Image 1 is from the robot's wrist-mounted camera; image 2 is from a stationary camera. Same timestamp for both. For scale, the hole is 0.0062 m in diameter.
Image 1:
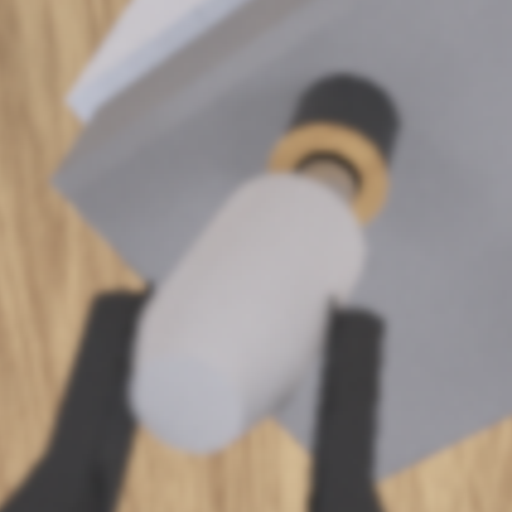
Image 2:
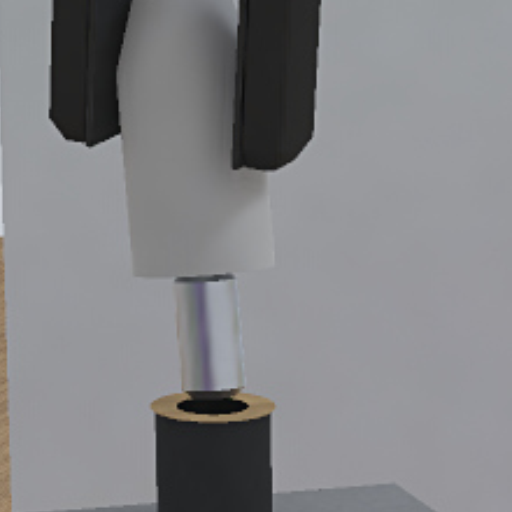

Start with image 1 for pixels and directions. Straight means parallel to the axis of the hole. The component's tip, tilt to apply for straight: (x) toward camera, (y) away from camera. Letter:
x
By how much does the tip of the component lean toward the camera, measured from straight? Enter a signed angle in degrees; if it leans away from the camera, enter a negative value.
-3.1°
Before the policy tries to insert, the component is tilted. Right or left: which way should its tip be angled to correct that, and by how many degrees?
Left, 7.0 degrees
